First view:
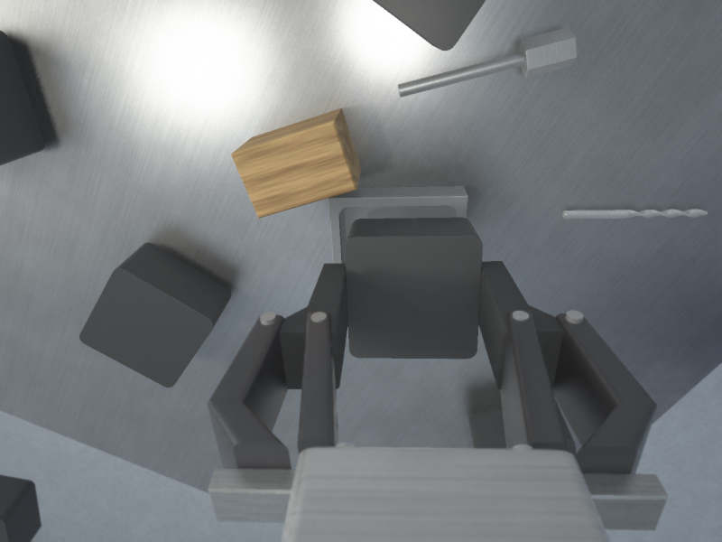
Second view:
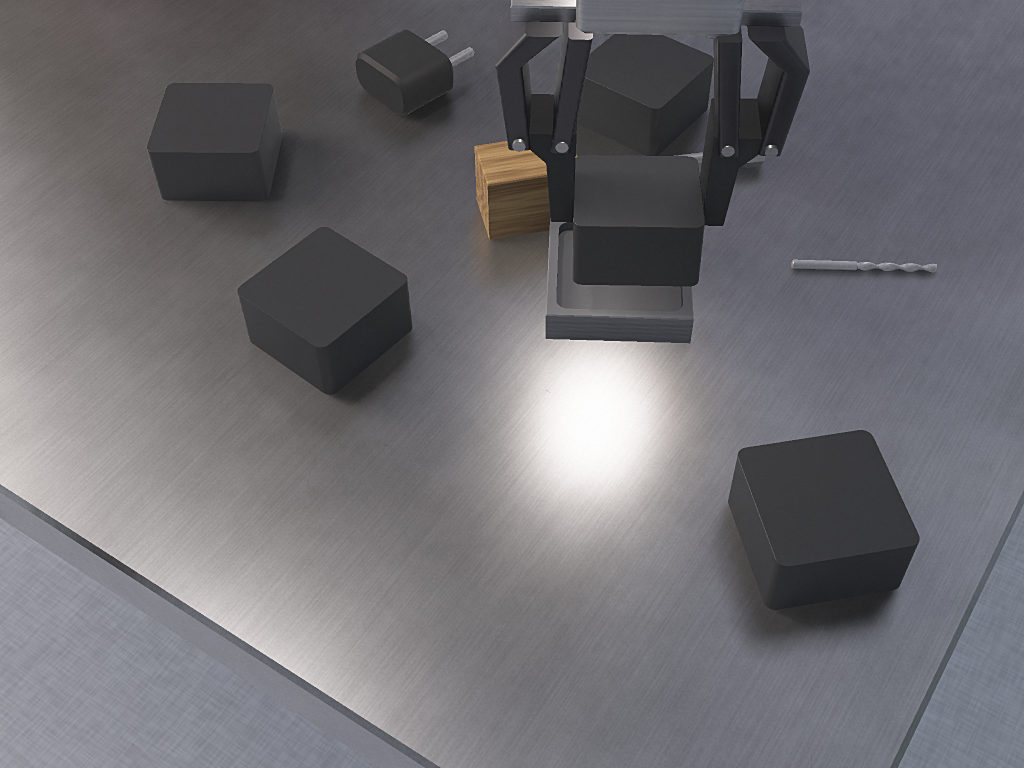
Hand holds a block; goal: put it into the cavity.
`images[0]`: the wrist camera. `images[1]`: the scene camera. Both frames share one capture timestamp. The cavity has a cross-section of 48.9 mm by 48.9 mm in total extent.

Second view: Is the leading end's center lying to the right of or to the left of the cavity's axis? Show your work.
Leading end at (634, 248), cavity at (619, 265)
Gap along the axis ≈ 10.8 mm
Pushed straight in, it lands at (632, 267)
Its miss has a component of 13.2 px right
Scale that way ≈ 2.53 px/mm
Offset = 13.2 / 2.53 = 5.2 mm
Answer: Right
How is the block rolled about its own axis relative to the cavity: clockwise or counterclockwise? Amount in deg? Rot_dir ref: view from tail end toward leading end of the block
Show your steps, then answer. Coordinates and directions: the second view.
Across its leading end, its midline runs from (572, 247) to (695, 248)
Matched to the cavity, that would run from (572, 247) to (695, 249)
So it's rolled about 0°
Answer: 0°
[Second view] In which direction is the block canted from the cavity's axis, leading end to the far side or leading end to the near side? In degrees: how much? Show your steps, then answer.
If it were straight, the block would be seen about 46° from end-on
It's seen about 54° from end-on
Its tail end leans 54 - 46 = 8° to the far side, so its leading end points to the near side
Answer: Near side, 8°
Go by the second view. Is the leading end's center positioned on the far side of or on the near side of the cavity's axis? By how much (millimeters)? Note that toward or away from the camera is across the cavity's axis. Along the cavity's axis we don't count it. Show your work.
The second view: leading end at (634, 248), cavity at (619, 265)
The first view: leading end at (410, 274), cavity at (397, 260)
Let g be the gap along the axis, d the offset away from the second view's camera, and s the offset to the right in the second view
s ≈ 5.2 mm
In the second view it looks 7.0 mm out along the axis: 0.71 g + 0.7 d - 0.01 s = 7.0
In the first view it looks 6.1 mm out along the axis: 0.43 g - 0.9 d + 0.09 s = 6.1
Solving: g = 10.9 mm, d = -1.0 mm
Answer: Near side, 1.0 mm
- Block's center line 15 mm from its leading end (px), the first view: (411, 287)
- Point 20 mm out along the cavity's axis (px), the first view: (398, 282)
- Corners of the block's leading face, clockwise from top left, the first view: (351, 218), (471, 217), (467, 326), (355, 326)
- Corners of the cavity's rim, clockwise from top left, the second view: (559, 221), (678, 224), (683, 311), (555, 308)
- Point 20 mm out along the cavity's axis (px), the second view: (622, 228)
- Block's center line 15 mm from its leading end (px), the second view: (636, 216)
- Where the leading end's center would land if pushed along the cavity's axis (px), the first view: (409, 262)
